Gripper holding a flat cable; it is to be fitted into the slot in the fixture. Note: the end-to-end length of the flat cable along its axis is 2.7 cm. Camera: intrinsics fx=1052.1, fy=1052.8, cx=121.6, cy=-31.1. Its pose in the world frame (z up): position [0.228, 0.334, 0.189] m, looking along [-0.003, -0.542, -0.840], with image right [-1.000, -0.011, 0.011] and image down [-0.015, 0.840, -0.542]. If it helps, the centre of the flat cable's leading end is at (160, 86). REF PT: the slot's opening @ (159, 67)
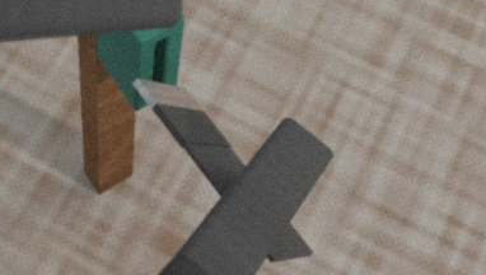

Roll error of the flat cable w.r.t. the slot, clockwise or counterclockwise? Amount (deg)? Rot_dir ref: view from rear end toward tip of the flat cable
34.6° counterclockwise
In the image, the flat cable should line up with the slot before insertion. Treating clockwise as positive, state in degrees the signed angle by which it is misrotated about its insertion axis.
-34.6°
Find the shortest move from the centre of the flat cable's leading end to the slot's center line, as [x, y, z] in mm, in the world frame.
[-2.3, -1.5, -4.3]
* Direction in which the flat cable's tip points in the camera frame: [-0.56, -0.70, 0.45]
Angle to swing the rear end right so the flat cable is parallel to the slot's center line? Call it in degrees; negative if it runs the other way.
-2.4
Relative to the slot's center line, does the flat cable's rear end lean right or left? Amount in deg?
2.4° right
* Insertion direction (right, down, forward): [-0.53, -0.72, 0.46]
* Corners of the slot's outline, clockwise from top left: (156, 43), (168, 36), (163, 89), (151, 96)
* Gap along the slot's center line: 4.0 mm
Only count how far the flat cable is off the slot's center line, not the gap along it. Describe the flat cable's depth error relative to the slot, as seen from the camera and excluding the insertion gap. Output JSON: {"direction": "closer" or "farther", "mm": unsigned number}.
{"direction": "closer", "mm": 4.9}
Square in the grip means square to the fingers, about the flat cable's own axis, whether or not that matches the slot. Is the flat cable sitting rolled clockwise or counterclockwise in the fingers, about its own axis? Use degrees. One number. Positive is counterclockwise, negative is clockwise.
-26.8
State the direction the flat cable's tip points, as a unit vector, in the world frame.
[0.57, -0.82, 0.00]
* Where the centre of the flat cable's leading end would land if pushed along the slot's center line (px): (143, 62)
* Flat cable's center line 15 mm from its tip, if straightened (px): (228, 181)
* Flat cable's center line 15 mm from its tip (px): (232, 178)
